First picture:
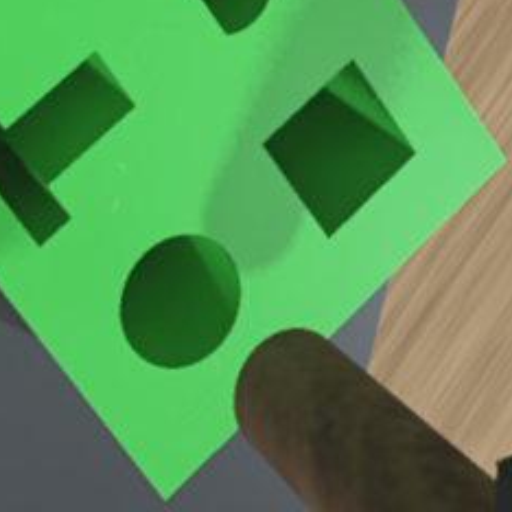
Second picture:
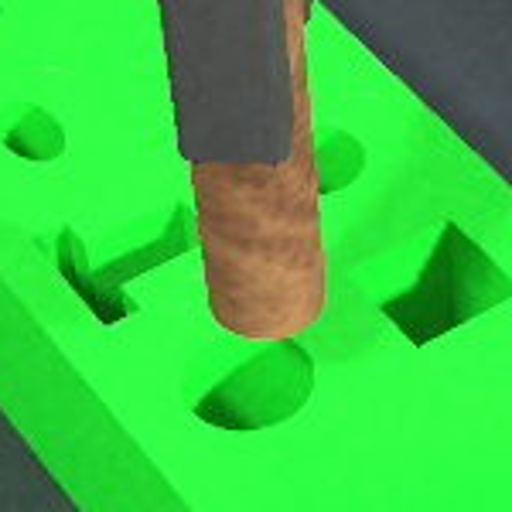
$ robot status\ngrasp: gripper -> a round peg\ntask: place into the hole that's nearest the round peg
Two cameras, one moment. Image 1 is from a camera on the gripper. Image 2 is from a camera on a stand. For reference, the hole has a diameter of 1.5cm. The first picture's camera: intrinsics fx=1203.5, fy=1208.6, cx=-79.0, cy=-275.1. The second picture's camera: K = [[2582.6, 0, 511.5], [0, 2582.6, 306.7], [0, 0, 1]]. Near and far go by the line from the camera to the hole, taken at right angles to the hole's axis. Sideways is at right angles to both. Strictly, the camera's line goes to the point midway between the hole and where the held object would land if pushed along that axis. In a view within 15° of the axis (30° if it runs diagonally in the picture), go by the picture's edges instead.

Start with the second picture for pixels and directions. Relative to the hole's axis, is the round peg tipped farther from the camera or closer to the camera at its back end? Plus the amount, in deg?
farther, 0.1°
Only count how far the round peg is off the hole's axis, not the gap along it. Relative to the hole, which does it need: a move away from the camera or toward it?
away
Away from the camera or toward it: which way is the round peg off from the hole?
toward
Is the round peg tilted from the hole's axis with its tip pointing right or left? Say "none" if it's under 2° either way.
none
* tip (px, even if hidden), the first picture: (282,385)
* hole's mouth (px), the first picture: (181,301)
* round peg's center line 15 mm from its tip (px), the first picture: (378,476)
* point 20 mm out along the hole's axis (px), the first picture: (280,401)
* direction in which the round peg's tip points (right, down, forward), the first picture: [-0.27, -0.01, 0.96]
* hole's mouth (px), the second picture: (247,379)
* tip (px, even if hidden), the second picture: (268,303)
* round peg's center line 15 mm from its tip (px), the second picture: (257,203)
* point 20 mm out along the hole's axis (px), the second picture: (231,255)
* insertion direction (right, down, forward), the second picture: [0.01, 0.68, 0.73]
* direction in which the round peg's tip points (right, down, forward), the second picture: [0.01, 0.68, 0.73]
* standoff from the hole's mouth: 14.6 mm
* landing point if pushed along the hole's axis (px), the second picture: (279,392)
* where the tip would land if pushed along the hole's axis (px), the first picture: (210,314)
